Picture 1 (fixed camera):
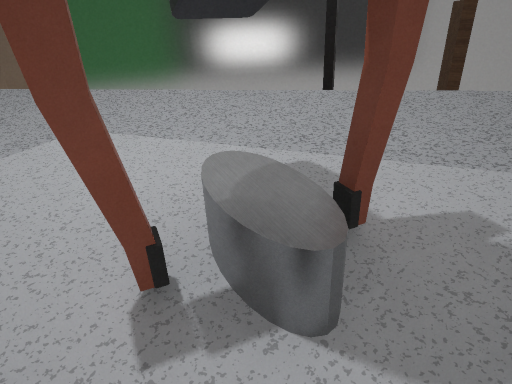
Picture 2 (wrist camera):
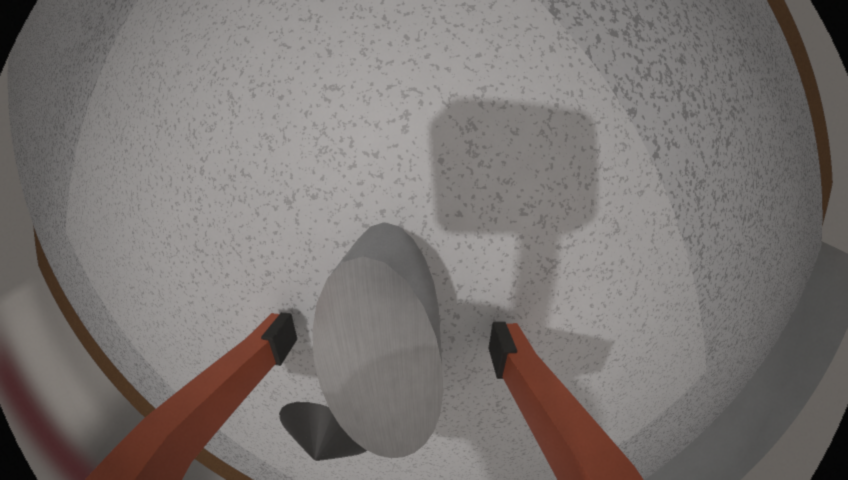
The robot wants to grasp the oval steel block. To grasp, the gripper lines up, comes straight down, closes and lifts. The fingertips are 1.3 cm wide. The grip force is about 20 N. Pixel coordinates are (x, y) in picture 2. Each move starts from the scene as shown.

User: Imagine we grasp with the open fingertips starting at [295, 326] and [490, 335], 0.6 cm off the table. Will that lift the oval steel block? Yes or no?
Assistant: Yes

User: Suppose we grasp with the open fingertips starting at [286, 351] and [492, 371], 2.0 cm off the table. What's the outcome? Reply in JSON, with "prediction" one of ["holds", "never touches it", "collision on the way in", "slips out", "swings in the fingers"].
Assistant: {"prediction": "holds"}

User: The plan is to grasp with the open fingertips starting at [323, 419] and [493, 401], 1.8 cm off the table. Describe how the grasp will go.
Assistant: It slips out of the fingers as they lift.

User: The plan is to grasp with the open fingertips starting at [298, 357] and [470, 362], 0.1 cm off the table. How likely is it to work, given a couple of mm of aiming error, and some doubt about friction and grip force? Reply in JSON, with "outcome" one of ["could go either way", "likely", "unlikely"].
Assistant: {"outcome": "could go either way"}

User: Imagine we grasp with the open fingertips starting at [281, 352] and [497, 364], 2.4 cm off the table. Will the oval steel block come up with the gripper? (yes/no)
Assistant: yes

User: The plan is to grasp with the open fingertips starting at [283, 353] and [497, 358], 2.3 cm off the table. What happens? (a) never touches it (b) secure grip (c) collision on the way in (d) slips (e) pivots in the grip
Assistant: b

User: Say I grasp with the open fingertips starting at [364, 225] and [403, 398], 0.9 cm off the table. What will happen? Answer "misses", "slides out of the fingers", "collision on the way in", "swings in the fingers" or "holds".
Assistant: collision on the way in

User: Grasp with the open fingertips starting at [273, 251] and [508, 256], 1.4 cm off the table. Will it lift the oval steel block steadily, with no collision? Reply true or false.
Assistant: false

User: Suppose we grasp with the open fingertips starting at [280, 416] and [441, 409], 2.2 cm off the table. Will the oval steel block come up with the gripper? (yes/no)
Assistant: no

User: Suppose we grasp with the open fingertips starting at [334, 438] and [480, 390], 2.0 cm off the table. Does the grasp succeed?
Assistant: No

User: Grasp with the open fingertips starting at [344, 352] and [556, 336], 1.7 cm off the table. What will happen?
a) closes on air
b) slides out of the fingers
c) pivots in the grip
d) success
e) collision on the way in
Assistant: e
